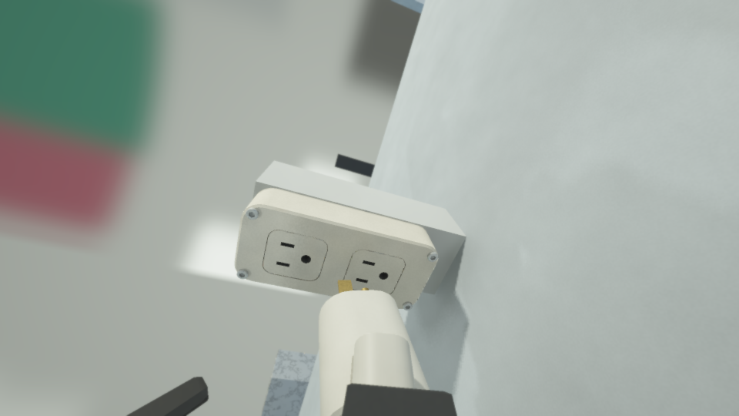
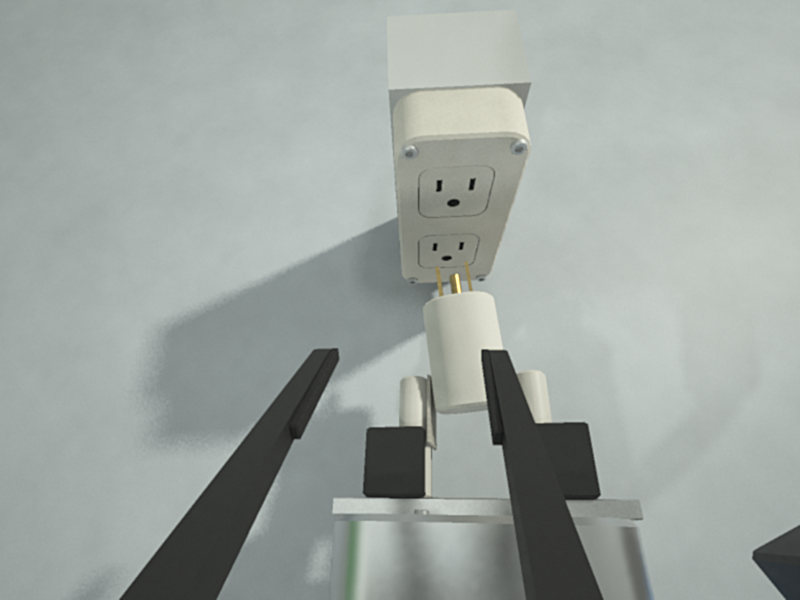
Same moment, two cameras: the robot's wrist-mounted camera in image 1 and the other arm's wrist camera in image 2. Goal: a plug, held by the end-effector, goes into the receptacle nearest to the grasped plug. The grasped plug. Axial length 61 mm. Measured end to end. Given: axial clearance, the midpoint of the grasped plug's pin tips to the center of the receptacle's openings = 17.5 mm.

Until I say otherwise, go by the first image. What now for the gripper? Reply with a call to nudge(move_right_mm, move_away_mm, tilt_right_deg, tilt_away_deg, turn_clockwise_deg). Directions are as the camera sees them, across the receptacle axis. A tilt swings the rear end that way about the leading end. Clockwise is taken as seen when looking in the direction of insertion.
nudge(11.7, 5.0, -7, 2, 10)
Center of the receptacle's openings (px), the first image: x=373, y=273
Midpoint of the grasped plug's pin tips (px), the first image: x=353, y=291
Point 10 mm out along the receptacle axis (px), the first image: x=375, y=286
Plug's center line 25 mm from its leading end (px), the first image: x=361, y=331
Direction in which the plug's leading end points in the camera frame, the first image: [-0.19, -0.39, 0.90]
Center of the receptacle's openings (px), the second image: x=447, y=252
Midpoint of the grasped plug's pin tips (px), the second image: x=453, y=270
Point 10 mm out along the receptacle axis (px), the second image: x=449, y=269
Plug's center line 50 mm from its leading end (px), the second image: x=470, y=382
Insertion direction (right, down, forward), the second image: [-0.03, -0.91, 0.42]
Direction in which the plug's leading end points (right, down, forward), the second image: [-0.10, -0.94, 0.33]
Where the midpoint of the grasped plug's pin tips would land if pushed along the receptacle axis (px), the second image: x=450, y=237
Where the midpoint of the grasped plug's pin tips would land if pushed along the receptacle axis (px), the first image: x=352, y=268

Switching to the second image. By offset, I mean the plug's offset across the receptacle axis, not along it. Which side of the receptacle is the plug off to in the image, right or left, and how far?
Right, 2 mm

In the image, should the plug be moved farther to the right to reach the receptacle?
No
